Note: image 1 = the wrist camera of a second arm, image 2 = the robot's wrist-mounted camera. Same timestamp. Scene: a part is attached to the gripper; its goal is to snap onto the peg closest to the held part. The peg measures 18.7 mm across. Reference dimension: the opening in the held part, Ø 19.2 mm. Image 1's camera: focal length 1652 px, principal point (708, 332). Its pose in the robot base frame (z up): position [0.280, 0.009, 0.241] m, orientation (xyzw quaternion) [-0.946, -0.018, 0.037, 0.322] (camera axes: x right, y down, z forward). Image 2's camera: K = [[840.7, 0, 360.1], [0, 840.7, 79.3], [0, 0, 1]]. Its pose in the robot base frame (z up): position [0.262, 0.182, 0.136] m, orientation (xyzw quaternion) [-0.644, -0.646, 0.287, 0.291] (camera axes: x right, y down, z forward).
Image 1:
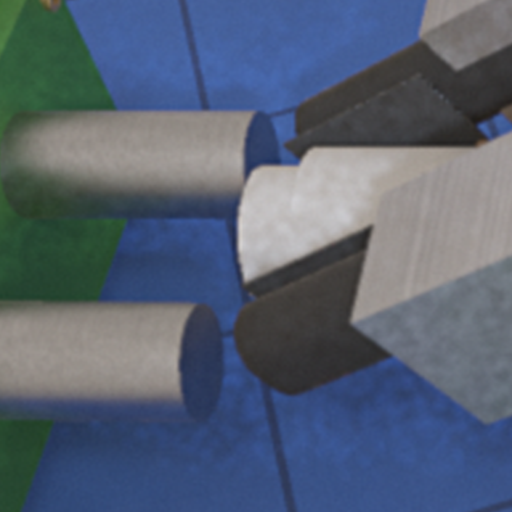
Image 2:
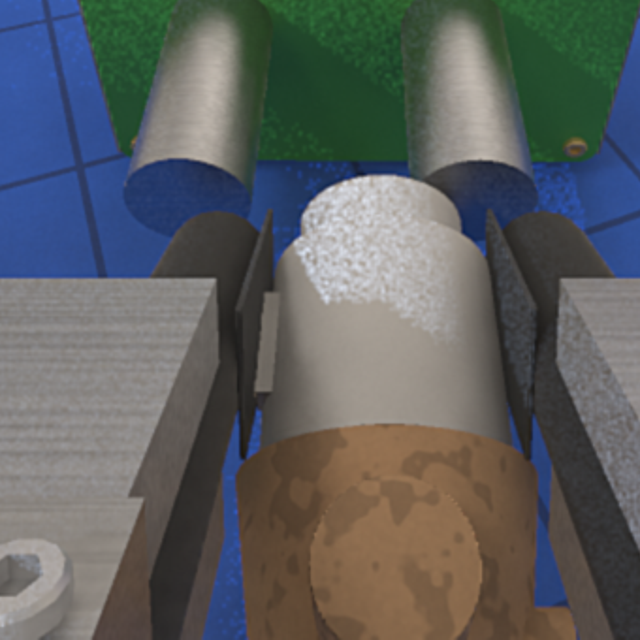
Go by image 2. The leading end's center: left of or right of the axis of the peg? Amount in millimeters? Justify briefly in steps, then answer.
Leading end at (380, 227), peg at (474, 202)
Gap along the axis ≈ 2.5 mm
Pushed straight on, it lands at (380, 213)
Its miss has a component of 94.5 px left
Scale that way ≈ 6.74 px/mm
Offset = 94.5 / 6.74 = 14.0 mm
So: left, 14.0 mm
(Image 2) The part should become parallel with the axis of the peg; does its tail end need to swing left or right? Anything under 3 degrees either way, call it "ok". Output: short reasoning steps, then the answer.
Leading end at (380, 227)
30 mm back along its center line: (385, 425)
If it were straight, that would be at (384, 424)
The difference has a component of 0.2 px right
At about 8.25 px/mm, that's 0.2 / 8.25 = 0.0 mm
Its tail end leans asin(0.0 / 30) = 0° that way
So: ok
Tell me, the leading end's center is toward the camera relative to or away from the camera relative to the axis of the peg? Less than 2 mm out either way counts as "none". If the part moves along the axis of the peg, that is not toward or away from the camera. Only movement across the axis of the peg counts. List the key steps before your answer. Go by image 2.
Image 2: leading end at (380, 227), peg at (474, 202)
Image 1: leading end at (263, 236), peg at (262, 165)
Let g be the gap along the axis, d the offset away from image 2's camera, and s the offset to the right in image 2
s ≈ -14.0 mm
In image 2 it looks 2.0 mm out along the axis: 0.77 g + 0.63 d + 0.05 s = 2.0
In image 1 it looks 11.9 mm across the axis (down is positive): 0.6 d - 0.8 s = 11.9
Solving: g = 2.6 mm, d = 1.2 mm
So: none
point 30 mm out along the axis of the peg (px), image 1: (434, 165)
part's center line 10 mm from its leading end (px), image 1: (321, 236)
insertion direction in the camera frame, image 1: [-1.00, -0.01, 0.08]
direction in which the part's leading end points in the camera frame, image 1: [-1.00, -0.01, 0.08]
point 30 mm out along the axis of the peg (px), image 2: (499, 394)
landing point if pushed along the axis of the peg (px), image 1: (248, 236)
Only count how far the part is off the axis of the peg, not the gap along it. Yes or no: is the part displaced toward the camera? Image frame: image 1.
Yes
